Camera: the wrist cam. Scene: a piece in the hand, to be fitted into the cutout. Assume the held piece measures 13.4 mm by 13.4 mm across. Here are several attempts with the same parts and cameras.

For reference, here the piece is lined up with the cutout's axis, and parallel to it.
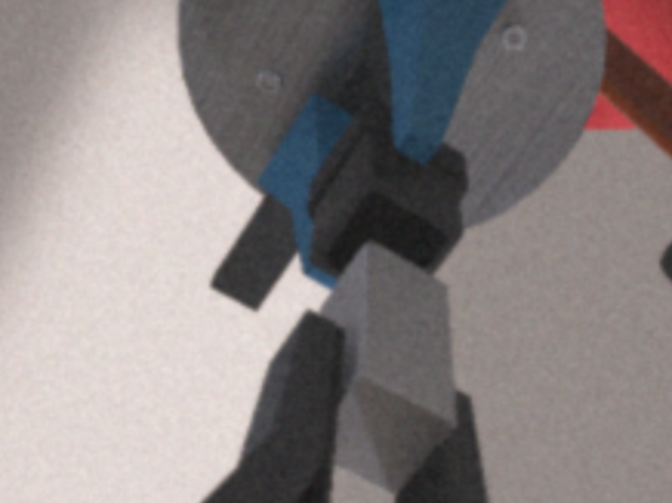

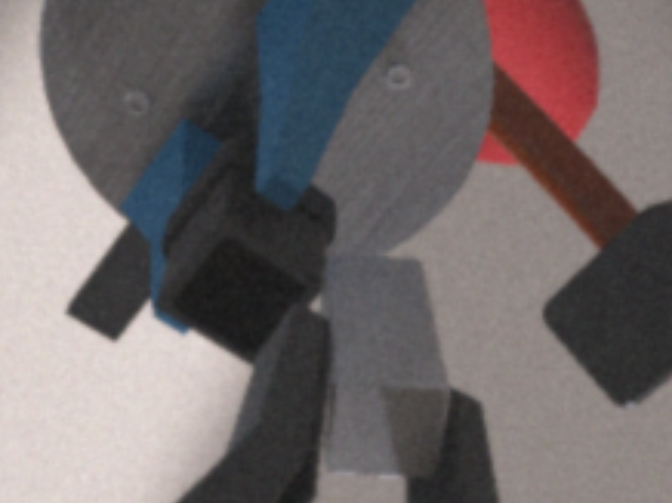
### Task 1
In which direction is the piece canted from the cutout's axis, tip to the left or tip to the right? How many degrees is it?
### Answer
3° left
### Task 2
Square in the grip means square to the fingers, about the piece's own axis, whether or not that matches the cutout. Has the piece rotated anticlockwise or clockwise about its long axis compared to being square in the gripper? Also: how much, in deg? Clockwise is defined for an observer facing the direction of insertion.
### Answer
27° anticlockwise
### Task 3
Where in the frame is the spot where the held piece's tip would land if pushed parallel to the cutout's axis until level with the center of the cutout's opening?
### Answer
(369, 296)

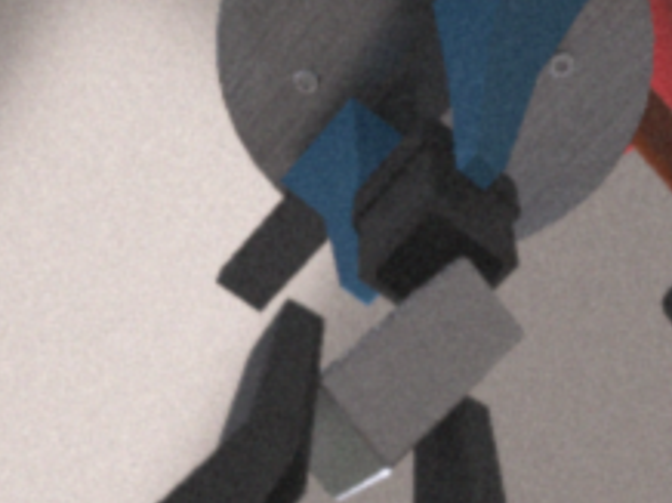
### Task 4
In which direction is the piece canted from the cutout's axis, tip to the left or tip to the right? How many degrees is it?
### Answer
35° right
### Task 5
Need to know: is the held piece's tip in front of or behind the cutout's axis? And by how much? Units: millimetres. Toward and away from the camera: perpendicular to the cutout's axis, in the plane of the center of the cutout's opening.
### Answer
0.1 mm in front
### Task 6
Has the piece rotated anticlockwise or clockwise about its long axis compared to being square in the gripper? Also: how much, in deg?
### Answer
3° clockwise
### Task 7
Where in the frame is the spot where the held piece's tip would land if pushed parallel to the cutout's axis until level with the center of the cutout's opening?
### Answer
(464, 268)

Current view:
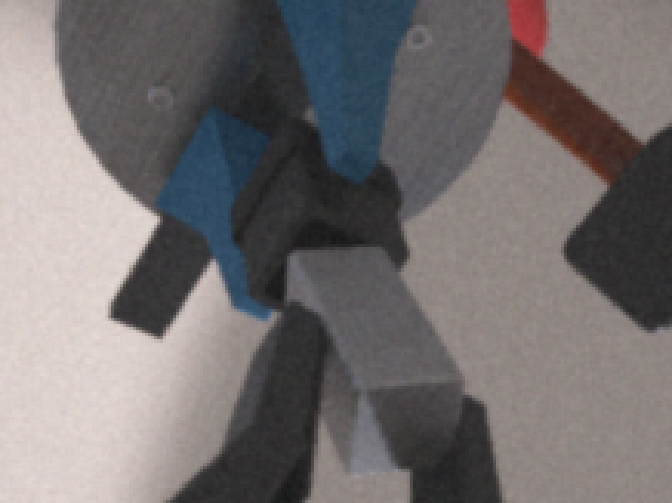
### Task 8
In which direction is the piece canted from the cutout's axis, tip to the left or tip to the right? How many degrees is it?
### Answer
9° left
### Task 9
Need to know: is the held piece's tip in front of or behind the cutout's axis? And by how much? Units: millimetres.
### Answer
0.1 mm behind
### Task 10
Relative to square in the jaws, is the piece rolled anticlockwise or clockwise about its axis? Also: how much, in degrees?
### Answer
28° anticlockwise
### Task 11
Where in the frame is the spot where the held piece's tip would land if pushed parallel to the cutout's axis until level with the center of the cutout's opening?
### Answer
(330, 276)

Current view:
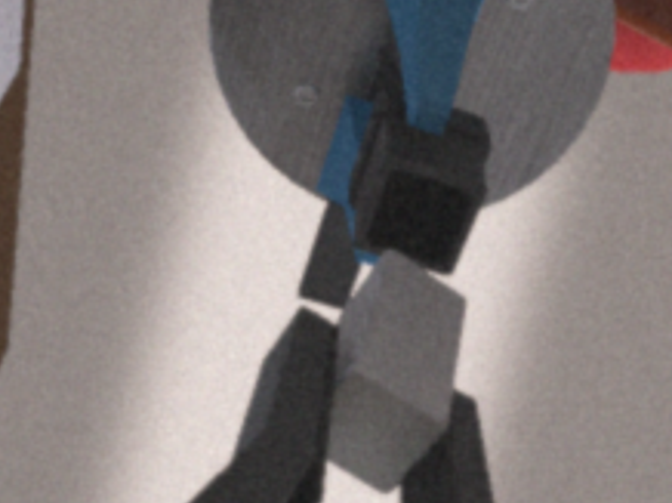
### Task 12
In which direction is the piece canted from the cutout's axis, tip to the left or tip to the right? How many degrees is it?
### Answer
7° right
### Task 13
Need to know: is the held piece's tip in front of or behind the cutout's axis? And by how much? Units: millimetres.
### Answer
0.6 mm in front
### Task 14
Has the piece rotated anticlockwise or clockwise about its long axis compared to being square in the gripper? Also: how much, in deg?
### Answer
0°
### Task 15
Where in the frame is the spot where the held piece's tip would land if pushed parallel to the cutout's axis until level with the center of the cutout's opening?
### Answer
(403, 215)
